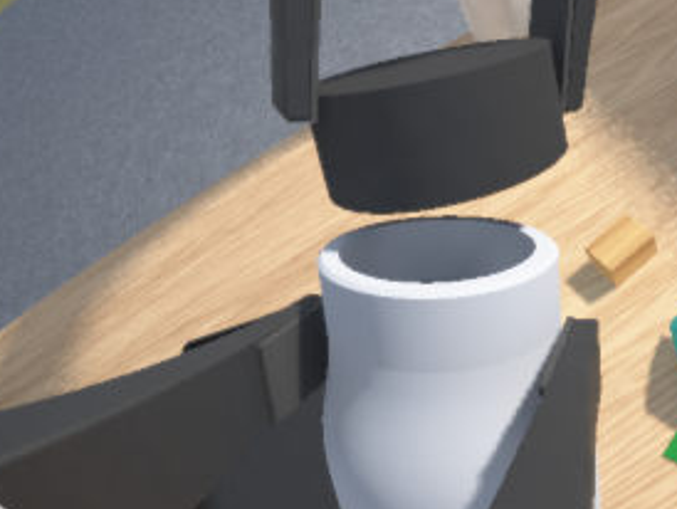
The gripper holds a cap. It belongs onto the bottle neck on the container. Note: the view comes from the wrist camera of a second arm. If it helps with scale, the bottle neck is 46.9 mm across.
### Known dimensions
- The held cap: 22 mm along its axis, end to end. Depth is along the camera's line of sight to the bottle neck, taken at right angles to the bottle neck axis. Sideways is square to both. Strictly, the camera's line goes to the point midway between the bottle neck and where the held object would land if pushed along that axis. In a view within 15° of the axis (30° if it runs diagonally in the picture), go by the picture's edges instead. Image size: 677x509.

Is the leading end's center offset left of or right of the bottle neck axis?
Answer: Right
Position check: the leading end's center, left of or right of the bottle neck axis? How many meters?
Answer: Right, 0.0033 m
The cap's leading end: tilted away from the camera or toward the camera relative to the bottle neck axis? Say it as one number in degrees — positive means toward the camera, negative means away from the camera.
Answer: -4
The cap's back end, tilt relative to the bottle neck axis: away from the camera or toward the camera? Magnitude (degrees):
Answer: Toward, 4°
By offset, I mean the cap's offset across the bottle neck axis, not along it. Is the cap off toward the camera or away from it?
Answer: away
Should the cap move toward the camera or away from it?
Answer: toward
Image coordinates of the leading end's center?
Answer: [447, 166]
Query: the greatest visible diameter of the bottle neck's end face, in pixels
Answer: 232 px
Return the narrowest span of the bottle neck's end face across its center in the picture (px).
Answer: 74 px
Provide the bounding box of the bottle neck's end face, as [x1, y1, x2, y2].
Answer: [321, 215, 552, 291]
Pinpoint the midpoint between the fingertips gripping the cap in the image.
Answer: [433, 112]
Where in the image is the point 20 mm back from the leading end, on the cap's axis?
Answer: [427, 75]
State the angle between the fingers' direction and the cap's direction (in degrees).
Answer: 14°
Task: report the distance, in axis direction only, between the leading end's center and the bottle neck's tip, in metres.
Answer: 0.0122 m
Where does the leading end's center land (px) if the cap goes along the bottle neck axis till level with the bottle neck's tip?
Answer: [450, 221]
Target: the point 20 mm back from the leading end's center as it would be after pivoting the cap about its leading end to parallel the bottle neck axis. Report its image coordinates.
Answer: [445, 72]
